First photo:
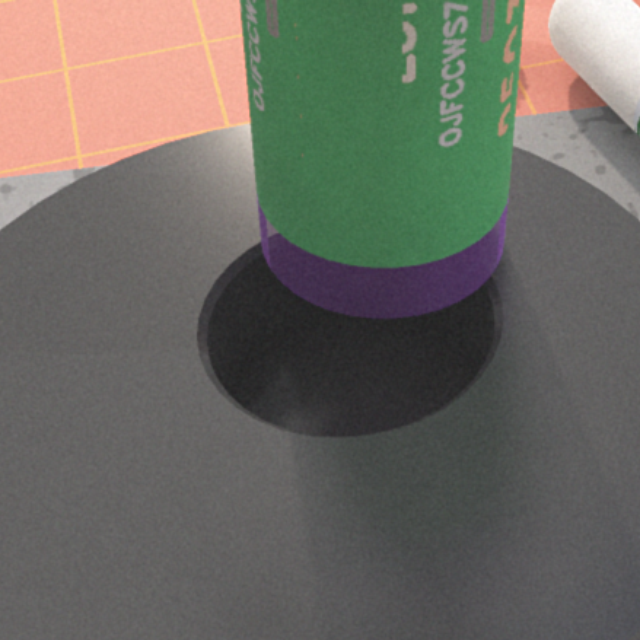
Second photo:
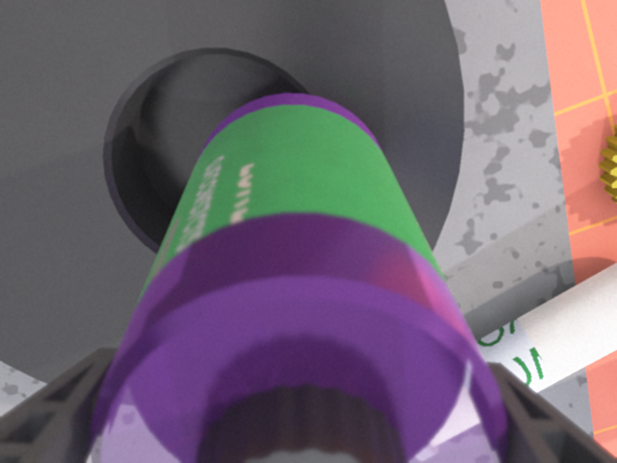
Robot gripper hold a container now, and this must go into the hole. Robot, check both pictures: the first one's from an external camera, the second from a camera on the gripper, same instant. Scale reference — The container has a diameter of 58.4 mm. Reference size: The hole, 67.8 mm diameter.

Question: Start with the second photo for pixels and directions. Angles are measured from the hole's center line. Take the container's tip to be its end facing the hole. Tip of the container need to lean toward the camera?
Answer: No

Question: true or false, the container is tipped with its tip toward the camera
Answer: true

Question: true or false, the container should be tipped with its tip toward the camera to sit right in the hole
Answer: false

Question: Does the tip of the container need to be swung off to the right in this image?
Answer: Yes.

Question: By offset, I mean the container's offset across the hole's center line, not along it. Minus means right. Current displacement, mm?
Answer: -23 mm

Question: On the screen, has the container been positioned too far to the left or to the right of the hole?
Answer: It has been positioned too far to the right.

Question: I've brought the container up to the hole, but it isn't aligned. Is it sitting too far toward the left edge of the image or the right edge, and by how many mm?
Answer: The right edge, 23 mm
